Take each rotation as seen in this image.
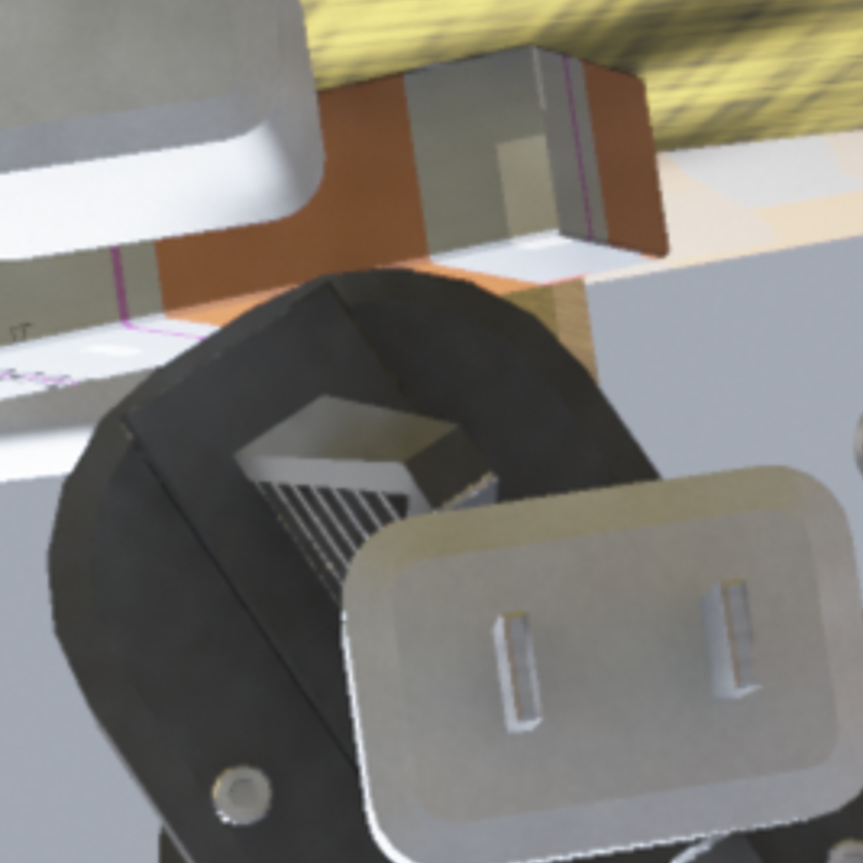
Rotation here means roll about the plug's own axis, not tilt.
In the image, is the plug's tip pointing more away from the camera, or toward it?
toward
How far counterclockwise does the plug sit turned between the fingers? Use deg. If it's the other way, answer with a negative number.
-26
